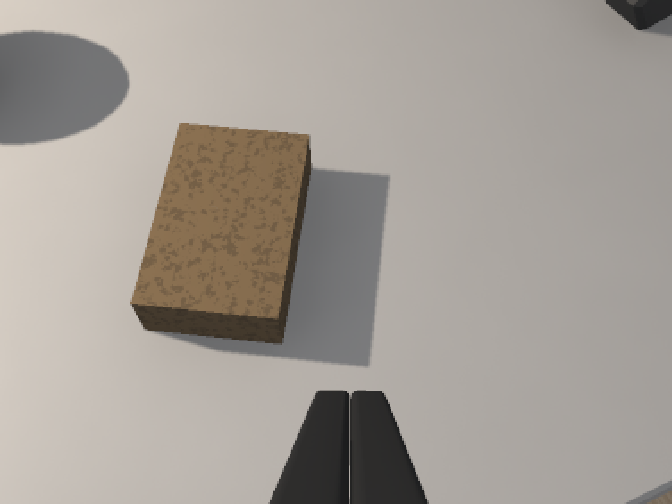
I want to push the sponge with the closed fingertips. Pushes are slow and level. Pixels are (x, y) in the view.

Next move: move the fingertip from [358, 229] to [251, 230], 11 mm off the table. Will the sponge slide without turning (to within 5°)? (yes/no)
yes
